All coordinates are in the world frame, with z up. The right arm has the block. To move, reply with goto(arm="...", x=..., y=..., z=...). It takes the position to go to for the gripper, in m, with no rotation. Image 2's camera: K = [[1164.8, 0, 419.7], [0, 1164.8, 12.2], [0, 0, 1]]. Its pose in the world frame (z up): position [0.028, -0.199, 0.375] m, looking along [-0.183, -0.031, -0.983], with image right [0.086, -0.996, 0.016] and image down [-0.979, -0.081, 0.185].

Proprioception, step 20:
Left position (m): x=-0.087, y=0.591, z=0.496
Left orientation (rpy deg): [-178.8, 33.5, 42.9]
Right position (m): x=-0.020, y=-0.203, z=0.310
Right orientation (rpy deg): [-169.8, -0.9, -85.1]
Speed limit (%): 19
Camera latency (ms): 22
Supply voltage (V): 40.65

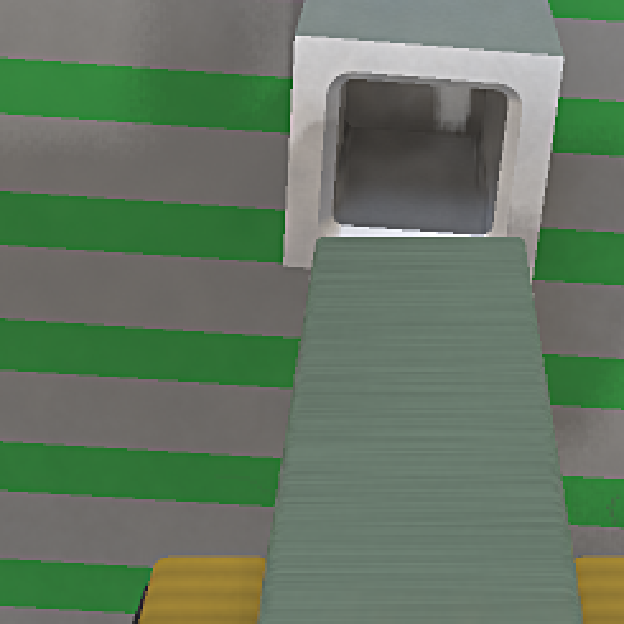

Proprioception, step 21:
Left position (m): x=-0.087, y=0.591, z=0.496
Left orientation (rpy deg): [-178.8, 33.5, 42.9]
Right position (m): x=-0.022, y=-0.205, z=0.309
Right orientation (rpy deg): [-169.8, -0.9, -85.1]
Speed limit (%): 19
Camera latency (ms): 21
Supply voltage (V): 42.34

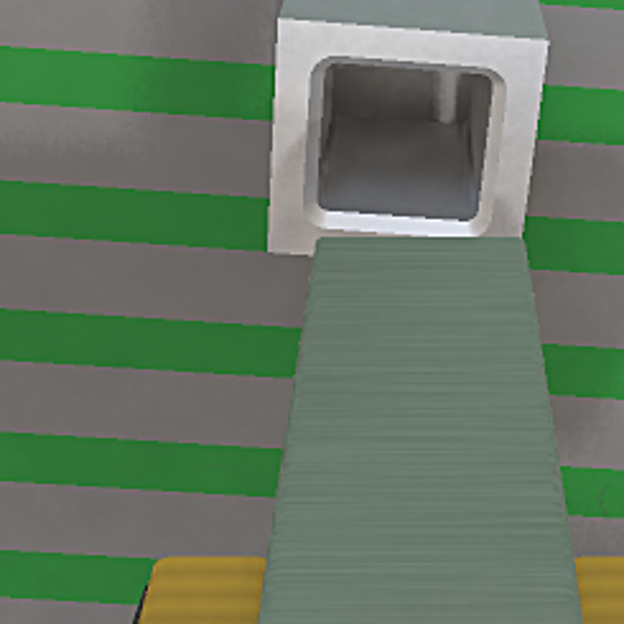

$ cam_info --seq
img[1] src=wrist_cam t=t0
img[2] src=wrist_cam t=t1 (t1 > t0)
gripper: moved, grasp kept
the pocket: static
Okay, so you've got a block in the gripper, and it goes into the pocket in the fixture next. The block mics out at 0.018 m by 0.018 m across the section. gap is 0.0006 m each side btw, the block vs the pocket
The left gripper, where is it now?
x=-0.087, y=0.591, z=0.496
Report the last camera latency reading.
21 ms
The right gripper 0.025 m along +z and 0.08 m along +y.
goto(arm="right", x=-0.022, y=-0.125, z=0.334)
